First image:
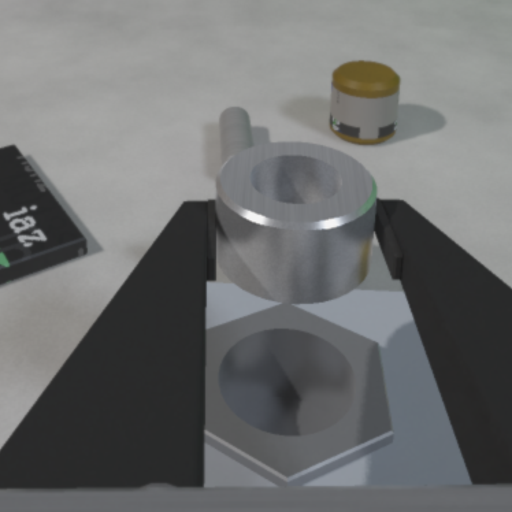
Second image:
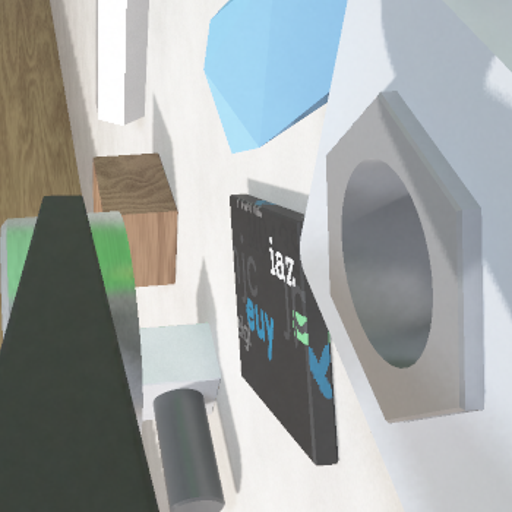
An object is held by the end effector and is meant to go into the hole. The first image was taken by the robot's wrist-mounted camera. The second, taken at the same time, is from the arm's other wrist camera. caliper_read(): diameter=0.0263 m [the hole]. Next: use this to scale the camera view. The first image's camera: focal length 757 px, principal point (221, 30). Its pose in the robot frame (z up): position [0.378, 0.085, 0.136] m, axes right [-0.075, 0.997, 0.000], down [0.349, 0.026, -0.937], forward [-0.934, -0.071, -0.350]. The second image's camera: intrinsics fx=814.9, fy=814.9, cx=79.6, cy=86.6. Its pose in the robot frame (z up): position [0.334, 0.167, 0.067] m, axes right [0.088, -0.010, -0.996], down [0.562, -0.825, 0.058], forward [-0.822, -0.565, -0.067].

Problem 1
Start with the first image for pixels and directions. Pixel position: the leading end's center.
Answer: (292, 251)
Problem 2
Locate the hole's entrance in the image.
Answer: (286, 377)
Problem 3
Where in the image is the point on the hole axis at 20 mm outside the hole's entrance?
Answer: (290, 292)
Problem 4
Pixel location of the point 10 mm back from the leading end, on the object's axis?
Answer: (294, 200)
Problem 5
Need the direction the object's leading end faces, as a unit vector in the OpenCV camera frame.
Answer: [0.00, 0.94, 0.35]
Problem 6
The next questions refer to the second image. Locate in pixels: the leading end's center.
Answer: (126, 321)
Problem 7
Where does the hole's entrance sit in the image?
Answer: (381, 260)
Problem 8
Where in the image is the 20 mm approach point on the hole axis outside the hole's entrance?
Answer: (227, 272)
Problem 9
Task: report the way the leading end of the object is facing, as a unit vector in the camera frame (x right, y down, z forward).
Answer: [1.00, -0.06, 0.07]
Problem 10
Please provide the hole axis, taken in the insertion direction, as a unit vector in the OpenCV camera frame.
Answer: [1.00, -0.06, 0.07]
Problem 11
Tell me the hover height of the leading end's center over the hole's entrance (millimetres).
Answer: 34
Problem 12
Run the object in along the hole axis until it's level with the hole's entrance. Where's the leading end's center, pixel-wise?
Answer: (402, 299)
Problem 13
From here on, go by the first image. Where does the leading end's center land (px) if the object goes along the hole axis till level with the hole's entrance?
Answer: (286, 405)
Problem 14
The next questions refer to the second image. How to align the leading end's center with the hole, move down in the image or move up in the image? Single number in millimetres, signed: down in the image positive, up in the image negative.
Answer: -5
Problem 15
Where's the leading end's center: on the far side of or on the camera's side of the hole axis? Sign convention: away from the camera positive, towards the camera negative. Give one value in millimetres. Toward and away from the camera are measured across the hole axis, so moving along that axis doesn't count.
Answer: -4
